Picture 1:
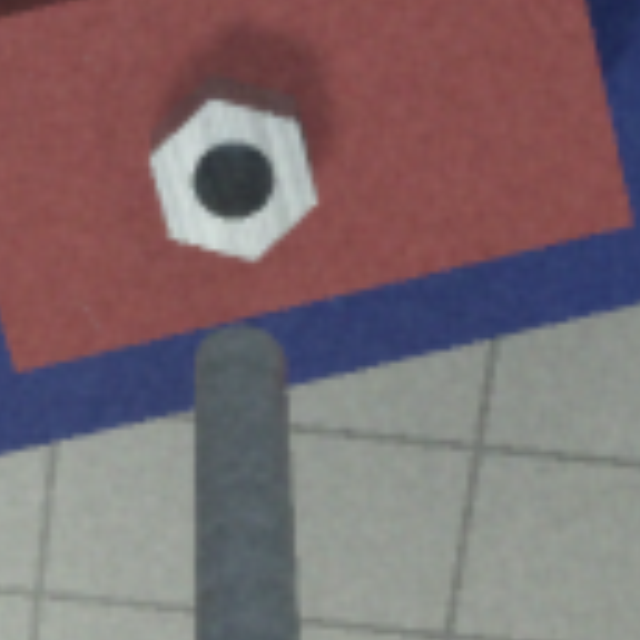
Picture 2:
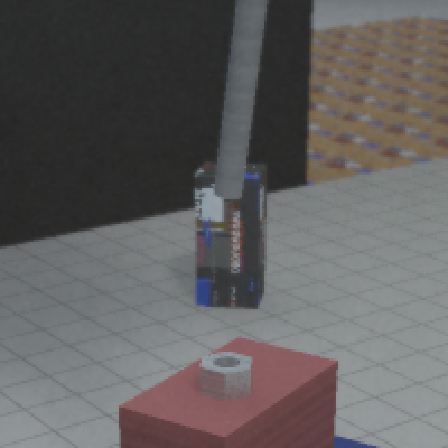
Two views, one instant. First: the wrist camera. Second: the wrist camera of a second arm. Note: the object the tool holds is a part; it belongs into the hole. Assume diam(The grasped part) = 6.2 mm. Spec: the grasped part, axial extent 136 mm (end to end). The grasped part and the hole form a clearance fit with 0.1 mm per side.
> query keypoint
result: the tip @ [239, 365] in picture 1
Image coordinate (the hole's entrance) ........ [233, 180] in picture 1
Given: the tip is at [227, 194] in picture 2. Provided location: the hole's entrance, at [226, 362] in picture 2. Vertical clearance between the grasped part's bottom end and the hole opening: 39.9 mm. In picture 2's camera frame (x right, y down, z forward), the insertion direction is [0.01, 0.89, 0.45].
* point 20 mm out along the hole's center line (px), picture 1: [236, 266]
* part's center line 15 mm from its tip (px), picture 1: [243, 487]
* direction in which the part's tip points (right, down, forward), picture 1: [0.02, -0.53, 0.85]
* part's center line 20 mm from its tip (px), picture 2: [238, 105]
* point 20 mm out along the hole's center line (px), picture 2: [226, 280]
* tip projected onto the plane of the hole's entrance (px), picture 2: [226, 362]
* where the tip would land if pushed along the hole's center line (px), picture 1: [234, 180]
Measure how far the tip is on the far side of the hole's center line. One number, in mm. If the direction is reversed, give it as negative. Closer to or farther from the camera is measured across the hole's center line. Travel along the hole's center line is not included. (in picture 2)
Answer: 0.0
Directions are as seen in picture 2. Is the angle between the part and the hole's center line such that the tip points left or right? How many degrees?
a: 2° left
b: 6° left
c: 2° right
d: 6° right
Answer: b
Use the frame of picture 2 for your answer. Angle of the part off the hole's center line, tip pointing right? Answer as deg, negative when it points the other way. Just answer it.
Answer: -6
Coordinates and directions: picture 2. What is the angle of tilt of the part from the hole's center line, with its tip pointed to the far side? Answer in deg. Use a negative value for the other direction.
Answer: 7
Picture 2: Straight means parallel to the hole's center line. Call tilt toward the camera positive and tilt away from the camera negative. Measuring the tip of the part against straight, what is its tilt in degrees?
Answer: -7°
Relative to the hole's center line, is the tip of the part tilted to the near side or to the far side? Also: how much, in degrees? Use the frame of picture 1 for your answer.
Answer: 9° to the near side
